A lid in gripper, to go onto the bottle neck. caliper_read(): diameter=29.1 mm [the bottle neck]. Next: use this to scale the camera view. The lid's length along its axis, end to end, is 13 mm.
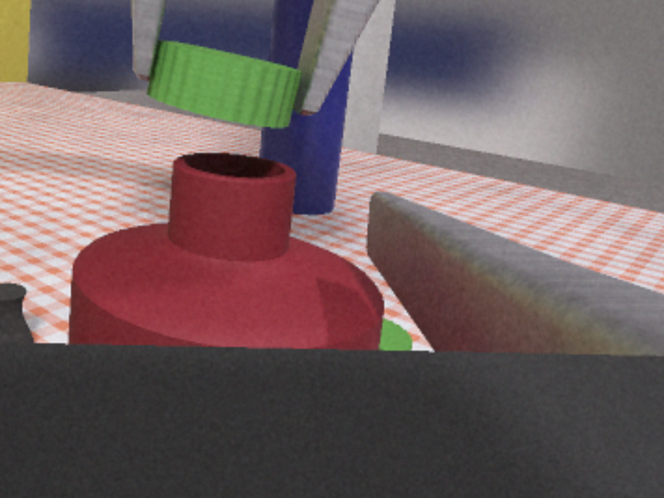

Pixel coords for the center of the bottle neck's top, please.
(234, 165)
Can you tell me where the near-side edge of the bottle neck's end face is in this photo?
(234, 178)
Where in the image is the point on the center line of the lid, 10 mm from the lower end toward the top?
(226, 66)
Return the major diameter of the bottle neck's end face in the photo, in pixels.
118
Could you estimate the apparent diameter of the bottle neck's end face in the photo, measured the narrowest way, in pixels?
25
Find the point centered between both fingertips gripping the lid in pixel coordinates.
(221, 94)
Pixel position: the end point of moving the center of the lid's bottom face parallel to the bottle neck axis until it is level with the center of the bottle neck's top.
(212, 163)
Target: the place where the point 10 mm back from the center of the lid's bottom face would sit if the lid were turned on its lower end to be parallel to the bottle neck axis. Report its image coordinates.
(220, 66)
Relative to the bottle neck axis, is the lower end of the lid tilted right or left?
left
